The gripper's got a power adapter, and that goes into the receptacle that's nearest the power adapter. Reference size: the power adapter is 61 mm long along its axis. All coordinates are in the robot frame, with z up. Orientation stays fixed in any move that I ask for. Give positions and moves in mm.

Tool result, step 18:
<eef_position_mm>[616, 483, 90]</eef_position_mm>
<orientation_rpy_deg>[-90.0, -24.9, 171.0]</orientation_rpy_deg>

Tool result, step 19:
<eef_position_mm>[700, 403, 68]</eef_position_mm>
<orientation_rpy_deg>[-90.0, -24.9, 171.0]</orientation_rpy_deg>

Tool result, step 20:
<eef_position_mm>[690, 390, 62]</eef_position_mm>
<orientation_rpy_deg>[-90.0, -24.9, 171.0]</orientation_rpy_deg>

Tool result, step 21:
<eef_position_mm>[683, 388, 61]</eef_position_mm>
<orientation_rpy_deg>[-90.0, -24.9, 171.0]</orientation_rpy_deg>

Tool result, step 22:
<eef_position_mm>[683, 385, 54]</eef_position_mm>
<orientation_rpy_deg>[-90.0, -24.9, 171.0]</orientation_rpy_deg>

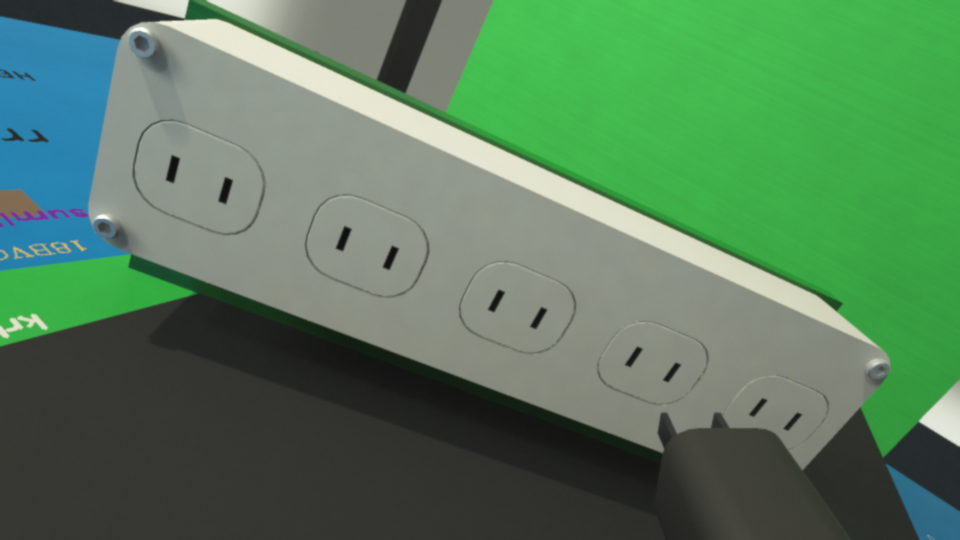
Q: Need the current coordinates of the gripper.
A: [683, 385, 54]
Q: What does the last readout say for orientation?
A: [-90.0, -24.9, 171.0]
